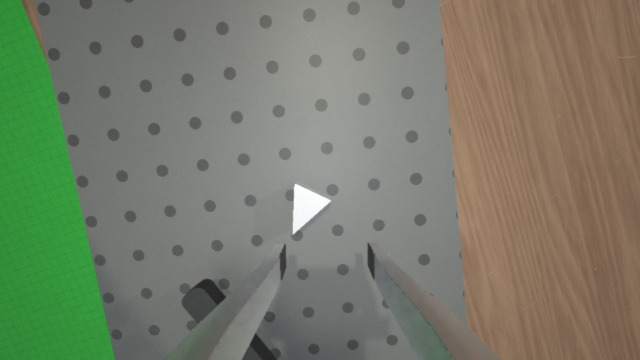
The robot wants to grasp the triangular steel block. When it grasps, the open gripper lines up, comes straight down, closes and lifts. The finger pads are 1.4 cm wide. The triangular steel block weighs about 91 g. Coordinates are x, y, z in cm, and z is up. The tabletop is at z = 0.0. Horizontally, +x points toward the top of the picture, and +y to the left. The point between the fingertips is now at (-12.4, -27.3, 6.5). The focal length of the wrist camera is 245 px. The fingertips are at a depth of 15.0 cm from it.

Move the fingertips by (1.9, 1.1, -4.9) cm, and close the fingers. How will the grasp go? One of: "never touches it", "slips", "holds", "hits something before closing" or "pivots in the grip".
holds
